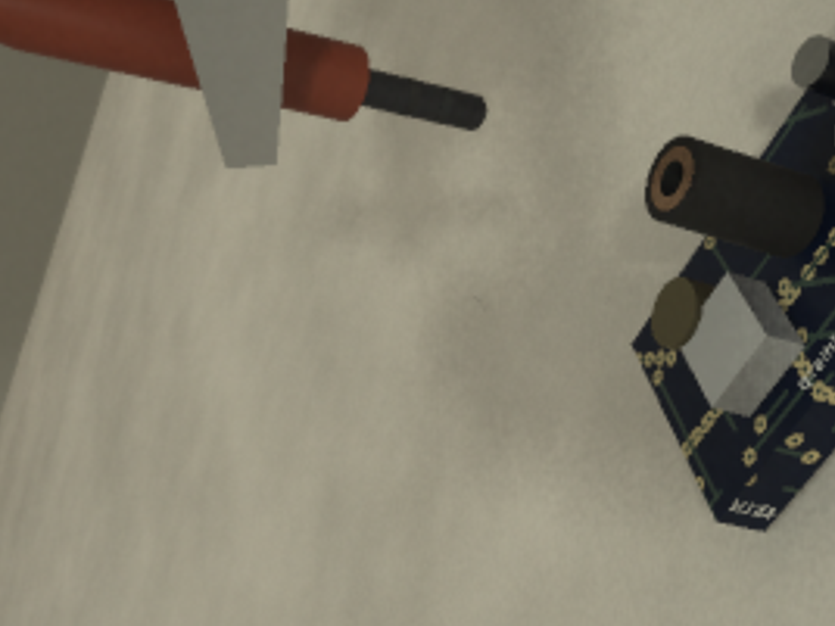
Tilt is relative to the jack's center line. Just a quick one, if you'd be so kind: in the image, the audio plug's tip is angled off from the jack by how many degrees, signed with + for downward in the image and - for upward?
-3.5°
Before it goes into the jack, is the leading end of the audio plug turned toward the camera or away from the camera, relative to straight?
away
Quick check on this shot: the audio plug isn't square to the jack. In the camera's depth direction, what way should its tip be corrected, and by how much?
Toward the camera, 7.7°
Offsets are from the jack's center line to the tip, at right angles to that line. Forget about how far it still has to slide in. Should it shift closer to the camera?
Yes
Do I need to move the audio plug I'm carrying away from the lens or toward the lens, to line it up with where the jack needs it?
I need to move it toward the lens.
